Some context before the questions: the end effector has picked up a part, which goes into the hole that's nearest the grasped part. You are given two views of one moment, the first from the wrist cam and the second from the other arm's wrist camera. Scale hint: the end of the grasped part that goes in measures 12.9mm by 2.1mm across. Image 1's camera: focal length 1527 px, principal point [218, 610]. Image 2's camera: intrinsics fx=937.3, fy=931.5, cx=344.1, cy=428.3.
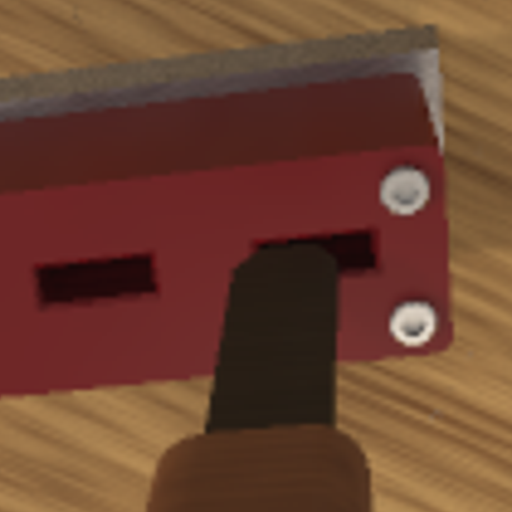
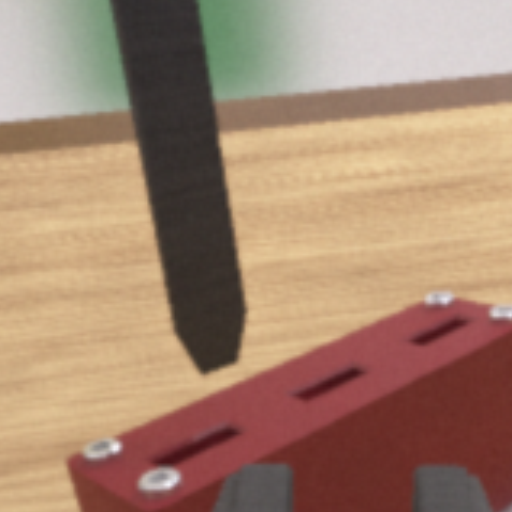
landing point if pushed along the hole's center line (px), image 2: [235, 446]
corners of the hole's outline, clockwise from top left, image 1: [255, 245], [373, 232], [376, 270], [259, 282]
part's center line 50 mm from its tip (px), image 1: [270, 425]
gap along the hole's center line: 14.5 mm
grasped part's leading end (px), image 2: [219, 368]
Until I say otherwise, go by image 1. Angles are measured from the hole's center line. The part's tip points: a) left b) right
b
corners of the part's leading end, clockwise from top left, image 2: [200, 374], [234, 361], [238, 362], [203, 375]
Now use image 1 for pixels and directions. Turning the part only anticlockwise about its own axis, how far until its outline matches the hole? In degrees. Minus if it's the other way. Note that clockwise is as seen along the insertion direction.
0
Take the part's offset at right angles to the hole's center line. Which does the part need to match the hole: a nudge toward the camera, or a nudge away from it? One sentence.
It needs a nudge away from the camera.
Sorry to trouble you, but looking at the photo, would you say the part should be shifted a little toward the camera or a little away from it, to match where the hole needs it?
away
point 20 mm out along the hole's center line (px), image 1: [318, 311]
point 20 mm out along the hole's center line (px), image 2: [173, 336]
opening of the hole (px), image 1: [316, 257]
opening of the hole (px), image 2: [197, 443]
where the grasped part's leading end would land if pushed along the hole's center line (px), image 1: [287, 213]
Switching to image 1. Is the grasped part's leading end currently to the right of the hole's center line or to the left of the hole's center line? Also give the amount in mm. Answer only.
left, 3.7 mm
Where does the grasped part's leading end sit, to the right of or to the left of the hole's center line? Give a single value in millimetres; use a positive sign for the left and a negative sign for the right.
3.7
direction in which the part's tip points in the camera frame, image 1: [0.07, -0.55, 0.83]
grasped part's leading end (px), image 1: [287, 249]
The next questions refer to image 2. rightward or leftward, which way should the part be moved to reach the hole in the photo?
leftward
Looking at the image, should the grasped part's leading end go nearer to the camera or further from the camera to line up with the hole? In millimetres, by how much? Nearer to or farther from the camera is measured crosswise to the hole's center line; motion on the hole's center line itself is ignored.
further, 4.1 mm
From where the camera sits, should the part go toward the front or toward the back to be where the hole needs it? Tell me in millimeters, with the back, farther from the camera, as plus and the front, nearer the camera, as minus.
+4.1 mm
